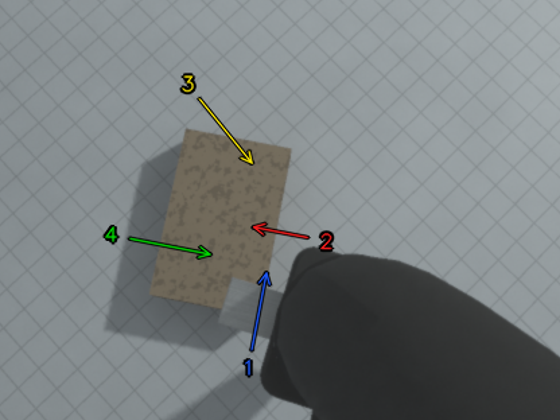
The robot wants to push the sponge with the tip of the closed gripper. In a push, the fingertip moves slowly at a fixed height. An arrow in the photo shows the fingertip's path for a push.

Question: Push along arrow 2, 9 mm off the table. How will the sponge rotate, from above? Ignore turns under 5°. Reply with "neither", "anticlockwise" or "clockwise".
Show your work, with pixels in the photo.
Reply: The push goes from (307, 237) to (253, 227).
In the photo, it goes mostly left.
The center of mass is at (222, 222).
The push's line passes through the center of mass.
Pushing left, through the center of mass, slides it with almost no turn.
Answer: neither
